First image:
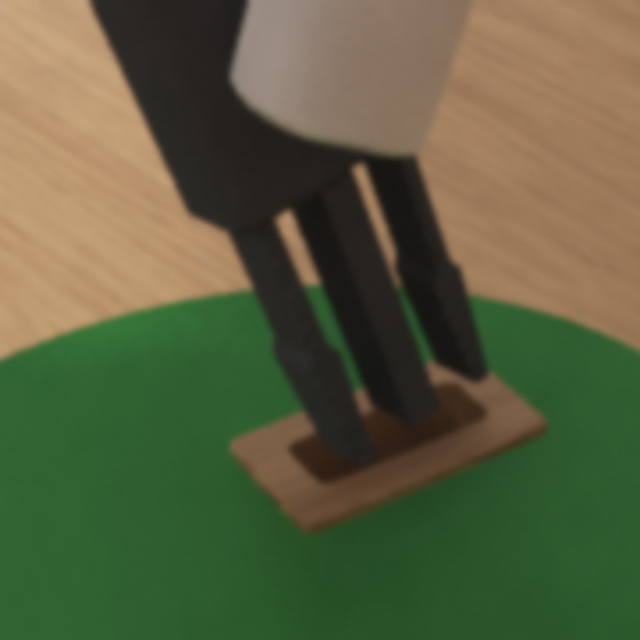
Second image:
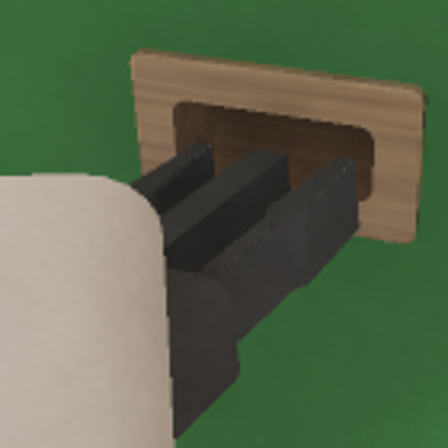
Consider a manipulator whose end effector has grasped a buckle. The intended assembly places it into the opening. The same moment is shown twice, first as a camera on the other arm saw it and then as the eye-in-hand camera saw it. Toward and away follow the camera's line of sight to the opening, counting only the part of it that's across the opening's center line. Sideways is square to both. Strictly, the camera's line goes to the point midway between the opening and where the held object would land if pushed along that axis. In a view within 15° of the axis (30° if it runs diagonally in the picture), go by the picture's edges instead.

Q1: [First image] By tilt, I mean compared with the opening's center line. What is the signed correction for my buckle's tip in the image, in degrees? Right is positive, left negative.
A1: -12°
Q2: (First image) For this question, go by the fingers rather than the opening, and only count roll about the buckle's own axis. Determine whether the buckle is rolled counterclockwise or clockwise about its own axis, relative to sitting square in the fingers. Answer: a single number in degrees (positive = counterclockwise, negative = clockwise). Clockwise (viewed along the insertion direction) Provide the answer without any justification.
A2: +16
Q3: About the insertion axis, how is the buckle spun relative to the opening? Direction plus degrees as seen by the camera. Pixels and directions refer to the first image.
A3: CCW 8°
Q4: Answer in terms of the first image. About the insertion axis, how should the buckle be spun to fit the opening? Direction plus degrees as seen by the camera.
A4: CW 8°
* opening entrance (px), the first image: [389, 430]
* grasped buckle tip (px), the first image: [407, 409]
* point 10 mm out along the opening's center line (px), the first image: [377, 352]
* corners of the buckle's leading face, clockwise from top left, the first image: [321, 445], [447, 354], [491, 374], [363, 468]
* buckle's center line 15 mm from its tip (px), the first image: [359, 288]
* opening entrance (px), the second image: [271, 151]
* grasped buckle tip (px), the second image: [275, 185]
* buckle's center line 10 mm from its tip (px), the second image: [225, 224]
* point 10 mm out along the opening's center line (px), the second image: [237, 202]
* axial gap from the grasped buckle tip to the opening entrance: 3.2 mm
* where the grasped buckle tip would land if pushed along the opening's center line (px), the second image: [285, 169]
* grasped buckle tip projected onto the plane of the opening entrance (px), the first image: [410, 434]
